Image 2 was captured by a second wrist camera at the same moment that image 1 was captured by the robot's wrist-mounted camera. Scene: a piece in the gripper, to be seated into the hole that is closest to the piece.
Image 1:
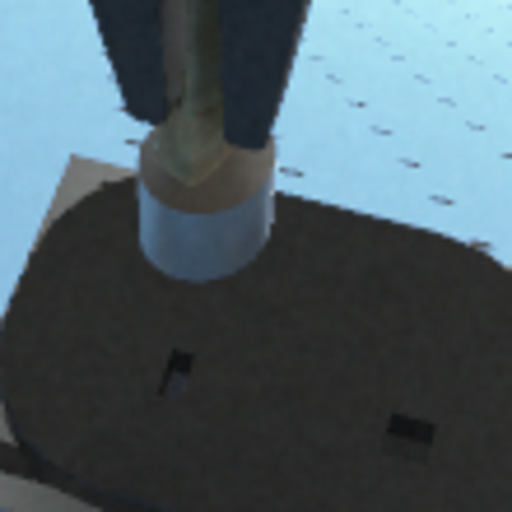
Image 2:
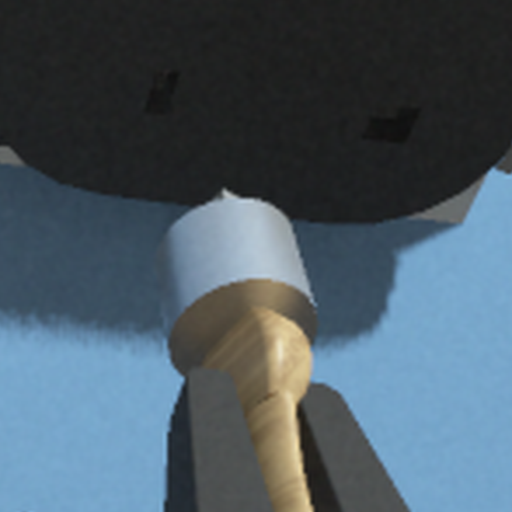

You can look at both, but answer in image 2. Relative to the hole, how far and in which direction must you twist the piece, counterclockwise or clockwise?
Twist it 22° counterclockwise.
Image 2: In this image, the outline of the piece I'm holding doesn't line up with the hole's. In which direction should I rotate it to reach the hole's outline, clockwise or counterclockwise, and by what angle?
Counterclockwise, 22°.
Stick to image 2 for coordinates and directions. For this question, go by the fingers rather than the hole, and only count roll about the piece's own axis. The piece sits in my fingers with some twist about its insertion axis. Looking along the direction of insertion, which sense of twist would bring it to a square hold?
Counterclockwise
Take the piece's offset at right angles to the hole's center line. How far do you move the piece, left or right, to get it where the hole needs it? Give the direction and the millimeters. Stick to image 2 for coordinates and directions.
3.0 mm left
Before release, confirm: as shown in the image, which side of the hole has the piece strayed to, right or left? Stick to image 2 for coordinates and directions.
Right
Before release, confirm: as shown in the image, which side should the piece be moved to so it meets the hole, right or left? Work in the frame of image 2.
Left
